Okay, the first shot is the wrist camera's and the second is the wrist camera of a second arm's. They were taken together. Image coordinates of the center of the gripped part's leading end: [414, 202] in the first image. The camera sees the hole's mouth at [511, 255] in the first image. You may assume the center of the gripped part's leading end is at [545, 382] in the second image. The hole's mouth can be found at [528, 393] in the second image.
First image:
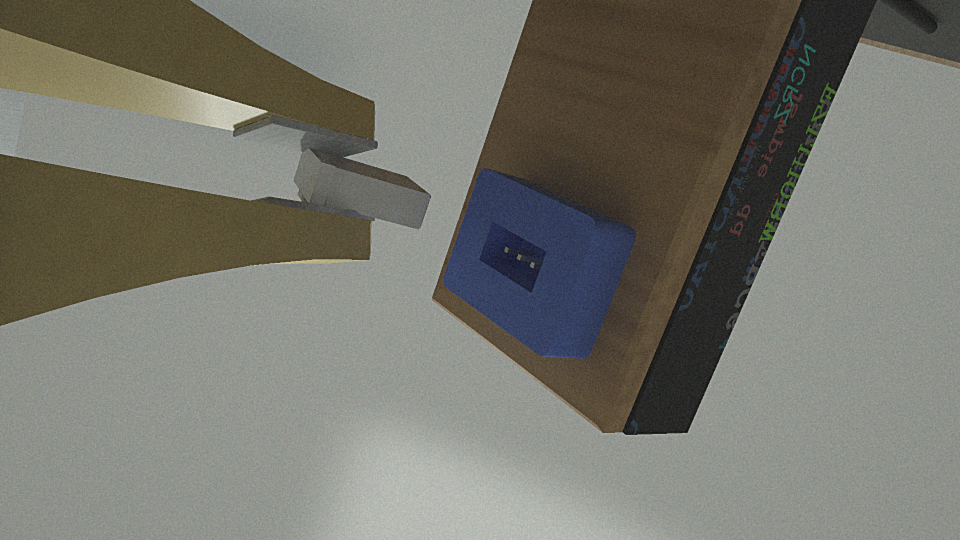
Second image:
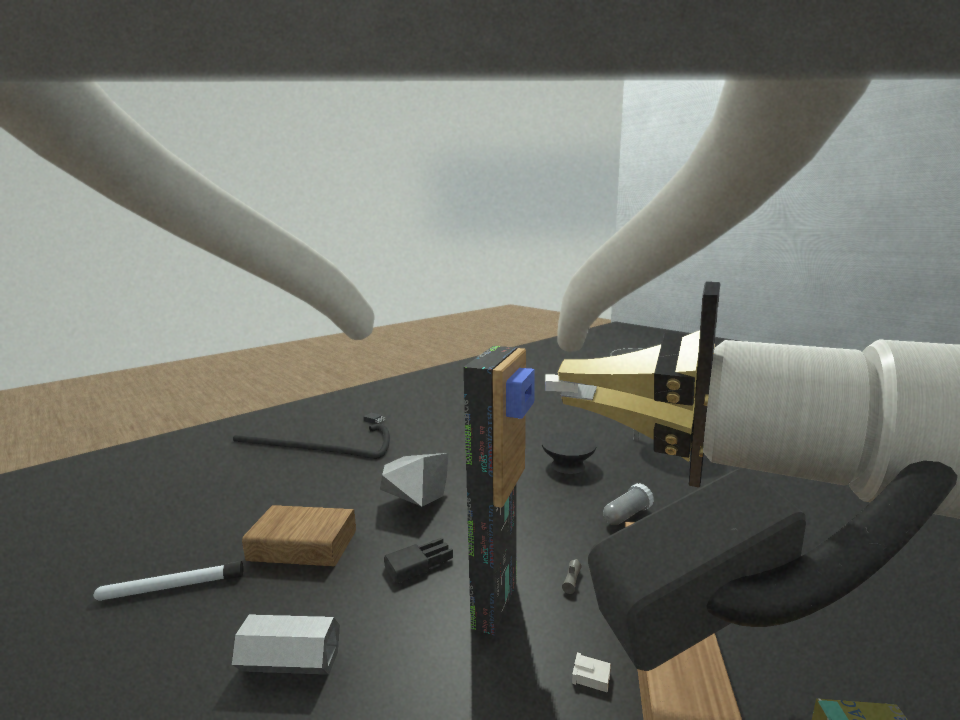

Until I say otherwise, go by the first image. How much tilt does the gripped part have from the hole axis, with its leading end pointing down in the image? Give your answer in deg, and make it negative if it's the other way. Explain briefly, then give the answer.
Leading end at [414, 202]
10 mm back along its center line: [353, 185]
If it were straight, that would be at [358, 189]
The difference has a component of 4.0 px up in the image
At about 6.8 px/mm, that's 4.0 / 6.8 = 0.6 mm
Its tail end leans asin(0.6 / 10) = 3° that way, so its leading end points down in the image
Answer: 3

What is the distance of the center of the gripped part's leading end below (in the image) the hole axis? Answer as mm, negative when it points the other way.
-4.8

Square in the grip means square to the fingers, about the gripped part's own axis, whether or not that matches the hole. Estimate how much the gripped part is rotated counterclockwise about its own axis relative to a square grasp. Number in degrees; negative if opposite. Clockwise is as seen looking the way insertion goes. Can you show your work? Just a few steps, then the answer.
Across its leading end, its midline runs from [408, 218] to [420, 185]
Square in the fingers, that would run from [411, 219] to [417, 185]
So it's rolled about 24° clockwise
Answer: -24

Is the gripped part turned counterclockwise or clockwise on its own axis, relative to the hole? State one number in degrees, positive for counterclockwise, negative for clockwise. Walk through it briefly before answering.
Across its leading end, its midline runs from [408, 218] to [420, 185]
Matched to the hole, that would run from [408, 218] to [419, 185]
So it's rolled about 1° clockwise
Answer: -1

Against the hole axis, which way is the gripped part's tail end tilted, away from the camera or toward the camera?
Away

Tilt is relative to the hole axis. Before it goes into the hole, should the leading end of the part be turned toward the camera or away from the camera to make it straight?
away

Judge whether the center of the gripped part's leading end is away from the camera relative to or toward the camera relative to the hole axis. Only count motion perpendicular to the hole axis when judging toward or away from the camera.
Away

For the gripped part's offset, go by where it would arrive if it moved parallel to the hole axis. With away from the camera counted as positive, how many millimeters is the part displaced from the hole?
20.2 mm

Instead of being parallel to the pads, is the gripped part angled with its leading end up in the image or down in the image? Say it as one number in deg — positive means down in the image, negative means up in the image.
9

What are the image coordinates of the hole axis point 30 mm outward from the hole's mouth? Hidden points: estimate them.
[313, 219]

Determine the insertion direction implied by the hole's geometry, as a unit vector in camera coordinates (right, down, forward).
[0.76, 0.12, 0.64]

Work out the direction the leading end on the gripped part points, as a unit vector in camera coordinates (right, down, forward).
[0.86, 0.21, 0.46]

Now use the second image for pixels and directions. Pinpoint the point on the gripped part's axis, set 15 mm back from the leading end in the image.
[573, 383]

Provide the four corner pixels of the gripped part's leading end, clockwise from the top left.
[545, 374], [545, 380], [544, 390], [545, 383]

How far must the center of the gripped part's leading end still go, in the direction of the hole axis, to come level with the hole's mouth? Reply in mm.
3.9 mm

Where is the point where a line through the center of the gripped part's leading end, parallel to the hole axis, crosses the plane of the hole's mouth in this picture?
[538, 381]

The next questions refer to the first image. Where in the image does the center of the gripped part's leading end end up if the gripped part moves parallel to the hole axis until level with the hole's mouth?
[434, 206]

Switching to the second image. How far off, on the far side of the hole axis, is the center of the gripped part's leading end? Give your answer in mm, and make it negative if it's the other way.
19.7

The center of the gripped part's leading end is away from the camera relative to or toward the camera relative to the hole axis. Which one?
Away

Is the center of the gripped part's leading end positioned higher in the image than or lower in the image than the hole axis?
Higher

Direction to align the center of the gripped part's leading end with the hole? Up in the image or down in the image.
Down
